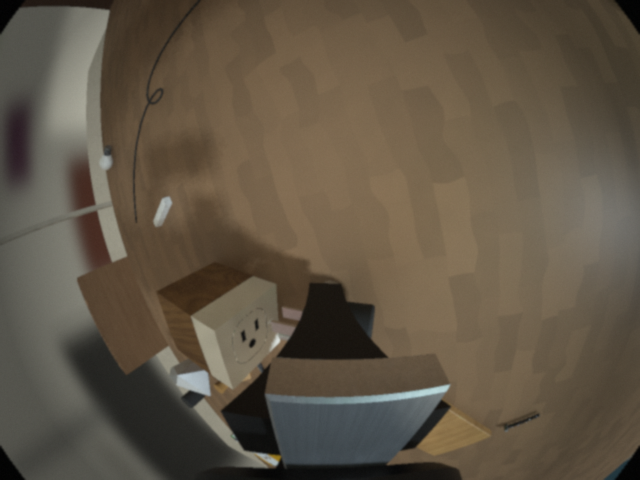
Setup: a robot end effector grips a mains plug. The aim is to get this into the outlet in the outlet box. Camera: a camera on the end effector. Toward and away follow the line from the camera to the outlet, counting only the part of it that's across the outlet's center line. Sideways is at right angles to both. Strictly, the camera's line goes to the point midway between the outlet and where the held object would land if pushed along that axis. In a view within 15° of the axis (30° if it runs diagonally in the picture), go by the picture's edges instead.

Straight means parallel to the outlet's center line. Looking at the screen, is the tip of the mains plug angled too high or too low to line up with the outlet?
Too low
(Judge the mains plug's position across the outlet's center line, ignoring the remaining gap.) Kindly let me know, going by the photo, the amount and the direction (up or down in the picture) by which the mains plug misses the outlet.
Up, 11.9 mm
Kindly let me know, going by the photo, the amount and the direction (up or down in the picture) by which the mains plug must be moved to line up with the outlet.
Down, 11.9 mm
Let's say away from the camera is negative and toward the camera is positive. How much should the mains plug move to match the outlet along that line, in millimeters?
-16.0 mm
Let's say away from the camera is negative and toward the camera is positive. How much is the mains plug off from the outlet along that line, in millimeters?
+16.0 mm
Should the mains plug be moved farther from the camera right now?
Yes
